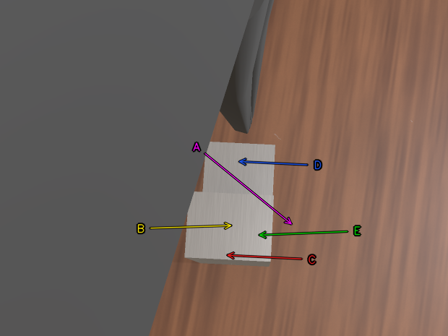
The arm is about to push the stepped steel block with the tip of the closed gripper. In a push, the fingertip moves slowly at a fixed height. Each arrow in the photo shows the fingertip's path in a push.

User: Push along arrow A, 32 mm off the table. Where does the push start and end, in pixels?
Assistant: From (204, 153) to (291, 223)

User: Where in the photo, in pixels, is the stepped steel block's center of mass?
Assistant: (234, 220)

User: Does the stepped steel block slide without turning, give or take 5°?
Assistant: No
